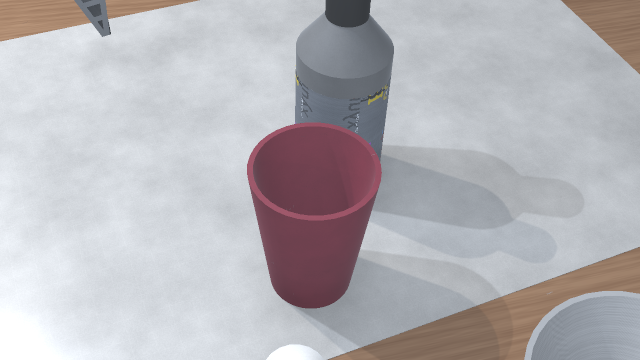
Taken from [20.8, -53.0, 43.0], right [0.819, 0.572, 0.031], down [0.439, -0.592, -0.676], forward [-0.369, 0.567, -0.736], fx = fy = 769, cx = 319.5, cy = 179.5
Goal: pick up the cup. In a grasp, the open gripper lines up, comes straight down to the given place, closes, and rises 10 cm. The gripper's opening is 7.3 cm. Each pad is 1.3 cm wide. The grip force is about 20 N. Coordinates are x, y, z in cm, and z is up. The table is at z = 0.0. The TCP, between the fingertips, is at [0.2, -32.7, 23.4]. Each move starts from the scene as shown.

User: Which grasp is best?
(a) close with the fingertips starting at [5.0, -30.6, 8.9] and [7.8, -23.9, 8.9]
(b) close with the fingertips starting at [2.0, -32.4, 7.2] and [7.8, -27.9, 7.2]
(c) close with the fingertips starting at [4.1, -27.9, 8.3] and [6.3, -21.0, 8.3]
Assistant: (c)
